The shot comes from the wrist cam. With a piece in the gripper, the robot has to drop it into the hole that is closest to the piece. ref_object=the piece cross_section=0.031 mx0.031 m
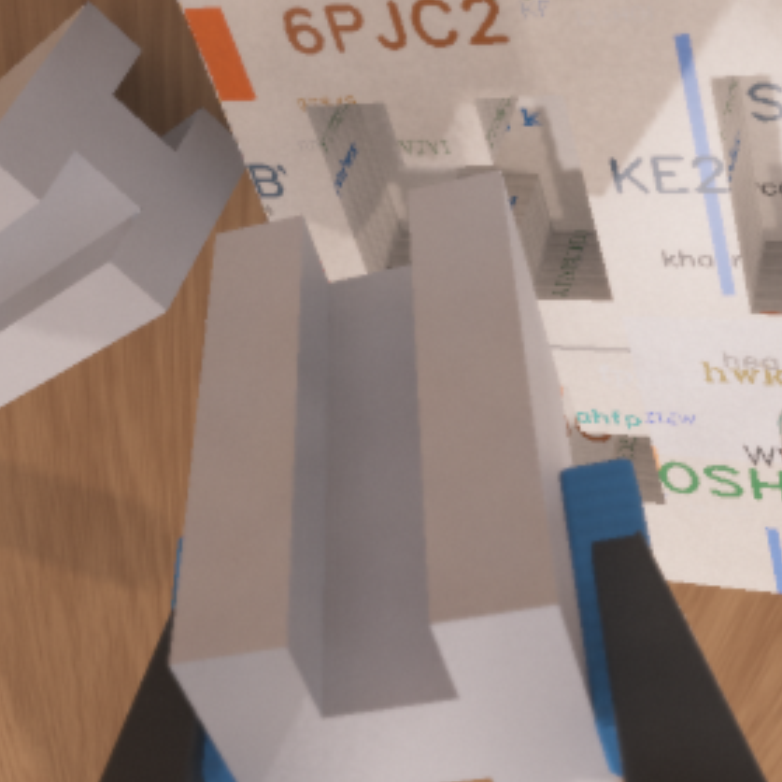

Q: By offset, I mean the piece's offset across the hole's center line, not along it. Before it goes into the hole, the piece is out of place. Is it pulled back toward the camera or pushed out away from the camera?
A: Pulled back
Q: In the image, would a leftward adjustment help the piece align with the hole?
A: No
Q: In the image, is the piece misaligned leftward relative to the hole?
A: Yes
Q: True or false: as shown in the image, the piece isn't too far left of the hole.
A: False
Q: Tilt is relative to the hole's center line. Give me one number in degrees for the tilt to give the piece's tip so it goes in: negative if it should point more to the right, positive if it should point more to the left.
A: -16°
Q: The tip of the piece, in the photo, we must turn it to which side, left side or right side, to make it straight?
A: right
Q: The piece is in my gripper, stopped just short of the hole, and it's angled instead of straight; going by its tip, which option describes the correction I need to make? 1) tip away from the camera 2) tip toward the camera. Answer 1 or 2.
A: 2
